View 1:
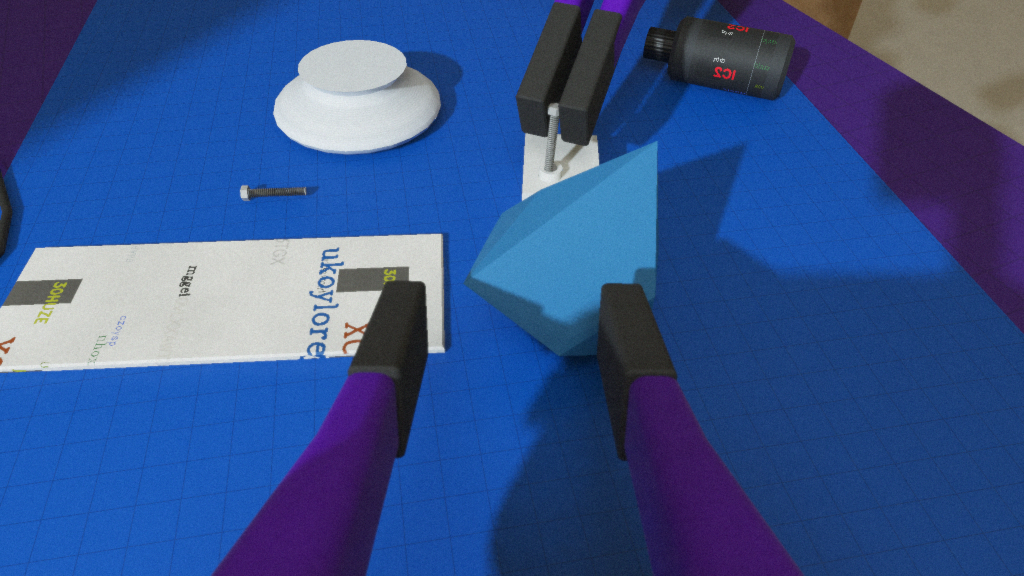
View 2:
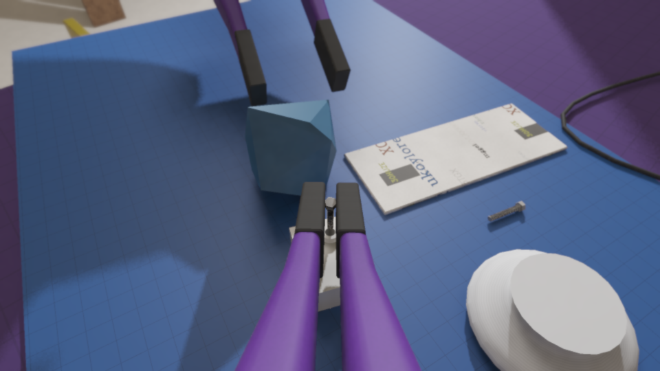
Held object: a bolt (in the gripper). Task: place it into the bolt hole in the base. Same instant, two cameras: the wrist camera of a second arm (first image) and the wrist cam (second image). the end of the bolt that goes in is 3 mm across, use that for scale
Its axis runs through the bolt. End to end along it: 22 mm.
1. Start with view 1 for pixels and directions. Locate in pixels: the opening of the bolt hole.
(550, 167)

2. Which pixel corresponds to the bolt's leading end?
(548, 170)

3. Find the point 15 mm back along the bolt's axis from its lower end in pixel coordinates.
(553, 126)

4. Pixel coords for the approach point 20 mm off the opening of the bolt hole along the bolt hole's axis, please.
(554, 113)

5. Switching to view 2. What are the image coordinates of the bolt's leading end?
(330, 226)

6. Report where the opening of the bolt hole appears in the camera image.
(330, 231)

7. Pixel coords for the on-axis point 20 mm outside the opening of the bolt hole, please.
(330, 202)

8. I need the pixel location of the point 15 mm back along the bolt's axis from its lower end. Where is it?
(330, 210)

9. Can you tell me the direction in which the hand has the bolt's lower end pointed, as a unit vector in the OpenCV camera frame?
[0.00, 0.54, 0.84]

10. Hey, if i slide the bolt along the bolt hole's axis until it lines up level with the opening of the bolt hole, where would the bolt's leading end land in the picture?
(330, 227)

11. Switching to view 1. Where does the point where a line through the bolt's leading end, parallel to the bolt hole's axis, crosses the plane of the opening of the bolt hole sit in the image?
(548, 171)

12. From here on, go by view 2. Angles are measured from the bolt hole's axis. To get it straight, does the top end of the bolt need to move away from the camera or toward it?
Away

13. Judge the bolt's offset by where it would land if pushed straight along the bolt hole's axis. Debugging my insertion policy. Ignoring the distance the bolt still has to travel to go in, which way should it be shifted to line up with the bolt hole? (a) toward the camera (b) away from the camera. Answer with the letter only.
a

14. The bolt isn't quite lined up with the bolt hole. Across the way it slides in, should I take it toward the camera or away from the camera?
toward

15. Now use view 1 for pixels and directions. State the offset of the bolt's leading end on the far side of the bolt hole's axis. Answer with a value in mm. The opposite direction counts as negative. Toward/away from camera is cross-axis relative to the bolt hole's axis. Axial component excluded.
-2.4
